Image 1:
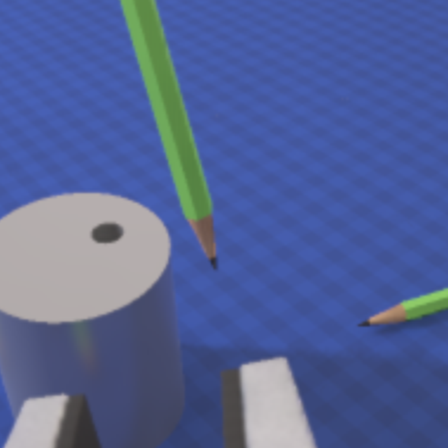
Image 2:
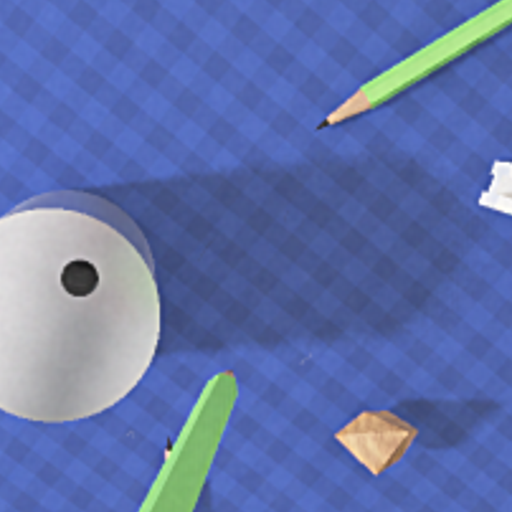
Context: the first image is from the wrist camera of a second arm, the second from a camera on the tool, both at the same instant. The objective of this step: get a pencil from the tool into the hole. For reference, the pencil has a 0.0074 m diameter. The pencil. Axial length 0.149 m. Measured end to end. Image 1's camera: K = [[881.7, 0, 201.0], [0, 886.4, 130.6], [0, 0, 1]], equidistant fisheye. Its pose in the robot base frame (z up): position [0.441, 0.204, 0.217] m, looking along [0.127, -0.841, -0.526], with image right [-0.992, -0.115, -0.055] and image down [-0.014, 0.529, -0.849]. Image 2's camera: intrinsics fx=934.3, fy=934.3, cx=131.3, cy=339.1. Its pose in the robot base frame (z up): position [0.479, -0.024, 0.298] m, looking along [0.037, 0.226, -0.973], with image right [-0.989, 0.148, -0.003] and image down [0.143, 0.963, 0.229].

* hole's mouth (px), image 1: (107, 232)
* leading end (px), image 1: (215, 269)
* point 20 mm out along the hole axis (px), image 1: (98, 175)
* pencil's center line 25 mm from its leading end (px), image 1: (191, 184)
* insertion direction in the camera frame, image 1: [0.06, 0.85, 0.53]
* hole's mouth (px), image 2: (79, 278)
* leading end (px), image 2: (230, 370)
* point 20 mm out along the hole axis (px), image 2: (74, 292)
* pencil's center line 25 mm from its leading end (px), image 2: (219, 396)
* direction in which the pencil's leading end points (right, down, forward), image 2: [0.20, -0.19, 0.96]
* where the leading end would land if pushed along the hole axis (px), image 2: (226, 359)
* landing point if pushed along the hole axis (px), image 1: (217, 302)
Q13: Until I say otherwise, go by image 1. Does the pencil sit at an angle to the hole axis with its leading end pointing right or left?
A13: right
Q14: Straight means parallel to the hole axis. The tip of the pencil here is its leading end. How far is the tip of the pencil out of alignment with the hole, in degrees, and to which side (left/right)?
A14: 10 degrees, right
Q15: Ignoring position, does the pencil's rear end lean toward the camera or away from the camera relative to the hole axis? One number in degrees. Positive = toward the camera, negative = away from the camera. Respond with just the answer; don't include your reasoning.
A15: -6
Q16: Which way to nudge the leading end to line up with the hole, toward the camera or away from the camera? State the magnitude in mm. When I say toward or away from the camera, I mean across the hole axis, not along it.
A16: 33.8 mm away
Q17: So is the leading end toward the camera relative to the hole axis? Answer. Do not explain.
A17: yes
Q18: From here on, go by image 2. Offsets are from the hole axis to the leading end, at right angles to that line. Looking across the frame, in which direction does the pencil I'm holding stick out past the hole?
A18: To the right.
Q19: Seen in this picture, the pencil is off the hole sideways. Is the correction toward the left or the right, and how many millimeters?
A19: Toward the left, 37.9 mm
